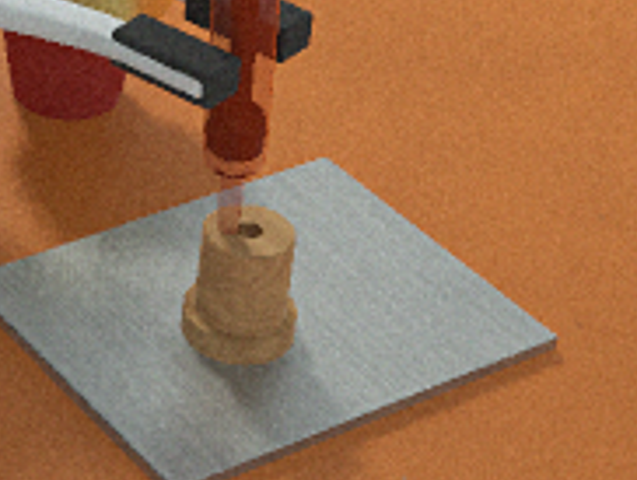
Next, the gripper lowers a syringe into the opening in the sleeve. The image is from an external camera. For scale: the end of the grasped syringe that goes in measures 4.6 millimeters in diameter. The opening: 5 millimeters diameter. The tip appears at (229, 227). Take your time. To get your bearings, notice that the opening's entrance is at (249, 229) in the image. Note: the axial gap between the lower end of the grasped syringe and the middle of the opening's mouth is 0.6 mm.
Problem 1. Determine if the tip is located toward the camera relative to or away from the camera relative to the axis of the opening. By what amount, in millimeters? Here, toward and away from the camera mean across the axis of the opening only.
1 mm toward
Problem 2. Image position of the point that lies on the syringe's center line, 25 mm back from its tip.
(235, 133)
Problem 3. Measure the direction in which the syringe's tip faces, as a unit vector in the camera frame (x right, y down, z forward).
[0.05, 0.72, 0.69]
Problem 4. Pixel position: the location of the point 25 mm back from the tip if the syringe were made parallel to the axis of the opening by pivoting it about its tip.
(242, 110)
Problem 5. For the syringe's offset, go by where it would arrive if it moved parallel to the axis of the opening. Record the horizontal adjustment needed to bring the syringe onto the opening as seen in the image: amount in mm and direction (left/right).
4 mm right
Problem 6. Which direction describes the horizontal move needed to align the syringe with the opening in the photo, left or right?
Right
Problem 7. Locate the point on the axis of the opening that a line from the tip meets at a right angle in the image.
(249, 227)
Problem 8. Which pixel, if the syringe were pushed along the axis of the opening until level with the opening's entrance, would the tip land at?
(228, 230)
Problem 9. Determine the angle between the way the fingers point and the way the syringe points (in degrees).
96
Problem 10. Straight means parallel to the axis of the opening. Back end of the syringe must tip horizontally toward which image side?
Right
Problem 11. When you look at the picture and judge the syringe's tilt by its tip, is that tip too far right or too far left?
The tip is too far right.
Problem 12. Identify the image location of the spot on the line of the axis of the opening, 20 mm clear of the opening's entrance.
(260, 137)
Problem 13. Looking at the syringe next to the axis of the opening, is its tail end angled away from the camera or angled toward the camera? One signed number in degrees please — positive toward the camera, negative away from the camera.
14
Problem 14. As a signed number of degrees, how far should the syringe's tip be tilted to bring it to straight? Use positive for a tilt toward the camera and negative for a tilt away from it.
+14°
